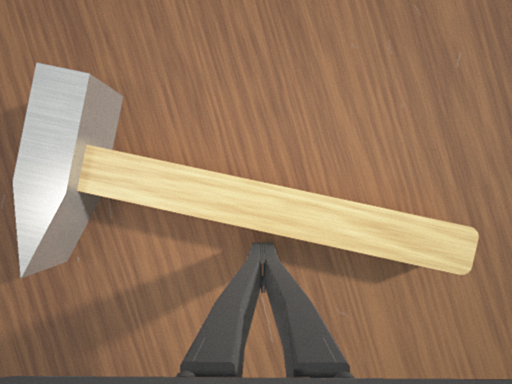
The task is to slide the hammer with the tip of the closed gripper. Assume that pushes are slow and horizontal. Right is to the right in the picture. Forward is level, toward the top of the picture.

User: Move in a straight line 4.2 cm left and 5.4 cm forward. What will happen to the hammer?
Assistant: It slides, and turns counterclockwise by about 25° (seen from above).

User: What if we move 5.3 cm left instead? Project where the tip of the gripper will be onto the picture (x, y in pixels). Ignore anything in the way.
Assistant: [178, 254]
